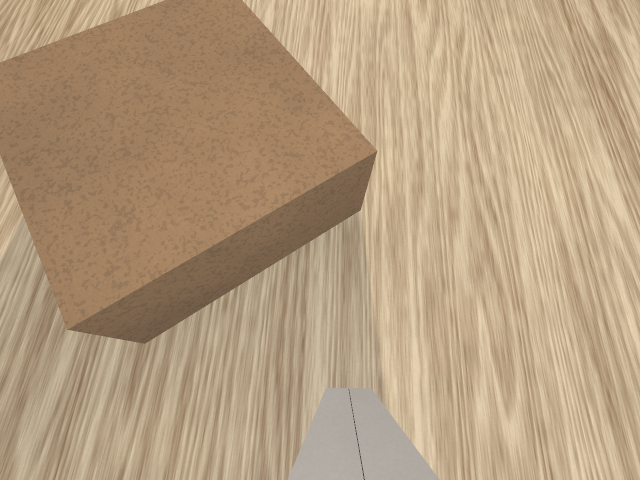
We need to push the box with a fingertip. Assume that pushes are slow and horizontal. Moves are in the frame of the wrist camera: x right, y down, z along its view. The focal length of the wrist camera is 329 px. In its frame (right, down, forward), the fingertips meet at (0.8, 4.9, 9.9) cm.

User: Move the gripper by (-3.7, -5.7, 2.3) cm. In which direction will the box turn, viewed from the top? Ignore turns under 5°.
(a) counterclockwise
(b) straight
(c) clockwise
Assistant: b
